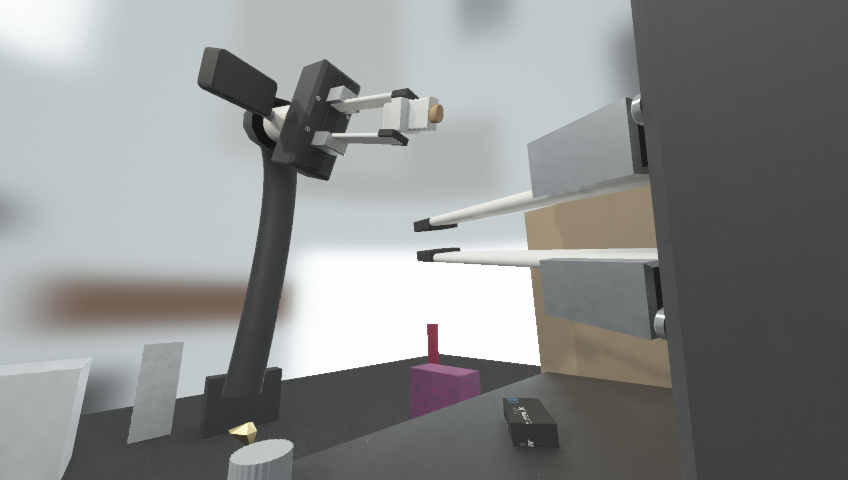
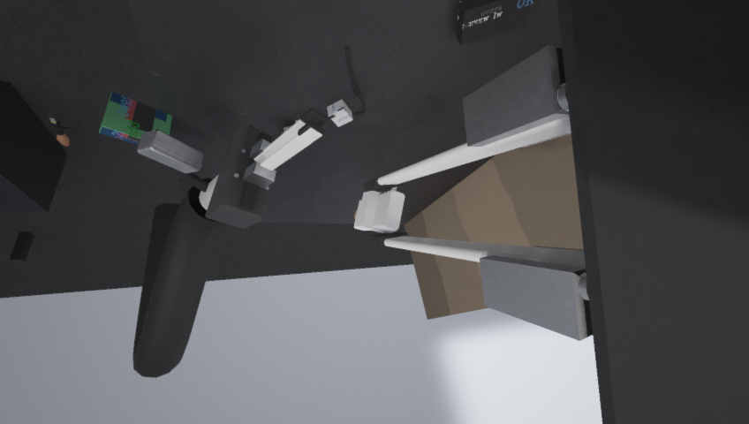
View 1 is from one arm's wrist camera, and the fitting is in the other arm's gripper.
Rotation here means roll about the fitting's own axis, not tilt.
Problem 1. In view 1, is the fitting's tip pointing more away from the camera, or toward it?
toward
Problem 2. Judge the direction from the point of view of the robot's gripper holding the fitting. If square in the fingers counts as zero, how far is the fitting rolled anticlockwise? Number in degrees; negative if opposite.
-20
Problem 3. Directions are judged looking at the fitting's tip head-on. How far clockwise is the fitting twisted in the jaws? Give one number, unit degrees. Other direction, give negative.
-20
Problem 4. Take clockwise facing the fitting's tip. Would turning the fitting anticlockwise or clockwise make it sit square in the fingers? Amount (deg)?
20° clockwise
